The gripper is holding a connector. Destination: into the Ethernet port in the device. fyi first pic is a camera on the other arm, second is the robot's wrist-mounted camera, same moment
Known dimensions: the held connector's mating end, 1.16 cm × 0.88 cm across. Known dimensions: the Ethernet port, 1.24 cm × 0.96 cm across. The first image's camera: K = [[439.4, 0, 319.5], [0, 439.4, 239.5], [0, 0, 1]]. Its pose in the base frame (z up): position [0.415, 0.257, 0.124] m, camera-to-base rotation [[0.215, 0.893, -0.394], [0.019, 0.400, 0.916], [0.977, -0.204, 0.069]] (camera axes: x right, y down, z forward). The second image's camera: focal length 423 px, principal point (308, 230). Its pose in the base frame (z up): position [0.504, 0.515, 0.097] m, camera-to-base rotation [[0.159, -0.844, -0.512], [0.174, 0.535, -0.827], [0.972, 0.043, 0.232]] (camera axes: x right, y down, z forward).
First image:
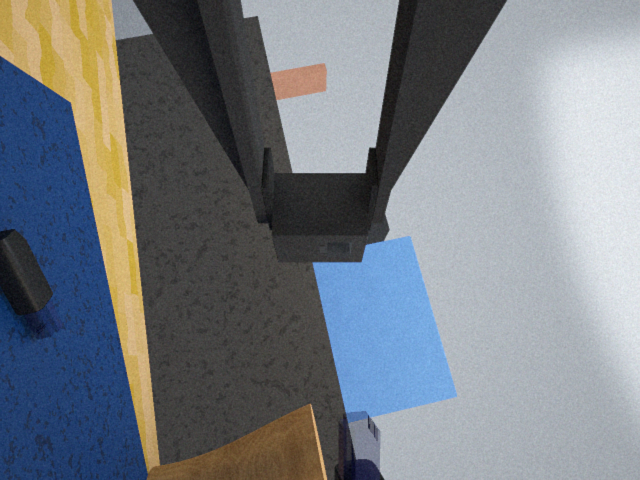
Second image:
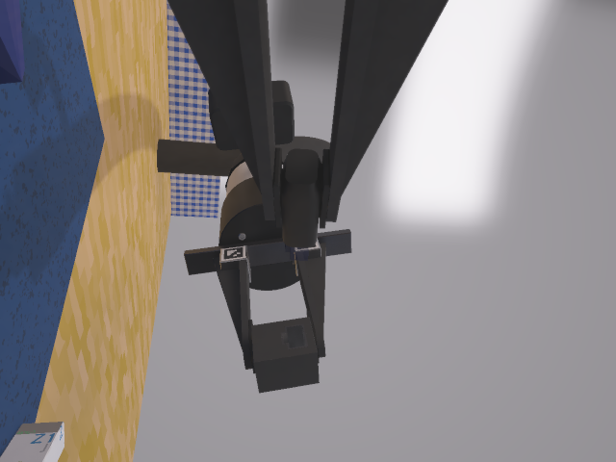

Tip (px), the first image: (360, 421)
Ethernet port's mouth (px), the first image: (339, 250)
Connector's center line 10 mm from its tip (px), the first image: (360, 457)
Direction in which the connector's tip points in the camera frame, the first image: [0.00, -1.00, -0.06]
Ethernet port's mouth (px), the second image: (296, 336)
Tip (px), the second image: (300, 247)
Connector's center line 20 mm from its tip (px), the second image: (300, 220)
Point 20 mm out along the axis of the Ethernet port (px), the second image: (292, 303)
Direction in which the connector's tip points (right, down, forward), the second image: [-0.03, 0.50, 0.87]
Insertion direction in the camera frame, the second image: [0.05, 0.83, 0.55]
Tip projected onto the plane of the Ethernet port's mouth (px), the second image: (306, 335)
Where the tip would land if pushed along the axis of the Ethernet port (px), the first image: (355, 250)
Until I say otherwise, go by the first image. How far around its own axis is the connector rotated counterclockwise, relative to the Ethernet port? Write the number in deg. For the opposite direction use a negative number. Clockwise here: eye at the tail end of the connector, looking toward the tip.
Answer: -12
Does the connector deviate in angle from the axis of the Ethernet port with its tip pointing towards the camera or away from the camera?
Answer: Towards
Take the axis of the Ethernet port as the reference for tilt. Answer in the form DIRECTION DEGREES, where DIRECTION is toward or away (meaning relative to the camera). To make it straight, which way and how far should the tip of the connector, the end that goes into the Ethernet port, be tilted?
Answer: away 27
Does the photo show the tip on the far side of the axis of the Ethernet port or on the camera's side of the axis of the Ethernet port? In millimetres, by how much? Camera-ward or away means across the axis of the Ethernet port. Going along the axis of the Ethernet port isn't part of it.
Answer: 0.7 mm to the far side
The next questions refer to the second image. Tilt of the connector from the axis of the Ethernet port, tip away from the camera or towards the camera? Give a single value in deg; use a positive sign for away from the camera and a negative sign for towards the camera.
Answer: 27
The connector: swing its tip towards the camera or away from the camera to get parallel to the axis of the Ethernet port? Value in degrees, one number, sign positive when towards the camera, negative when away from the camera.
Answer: 27
